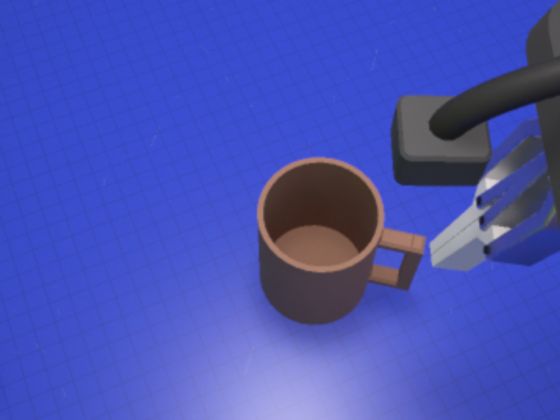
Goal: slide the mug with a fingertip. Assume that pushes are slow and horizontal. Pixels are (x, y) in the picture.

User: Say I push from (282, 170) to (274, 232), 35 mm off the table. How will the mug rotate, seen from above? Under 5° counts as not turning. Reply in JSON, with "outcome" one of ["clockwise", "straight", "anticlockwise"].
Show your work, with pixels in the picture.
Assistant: In the picture, it goes mostly down.
The center of mass is at (325, 250). Projected to the push's height, it's at (324, 255).
The push's line passes left of the center of mass.
Pushing down, left of the center of mass, turns it counterclockwise.
Answer: {"outcome": "anticlockwise"}
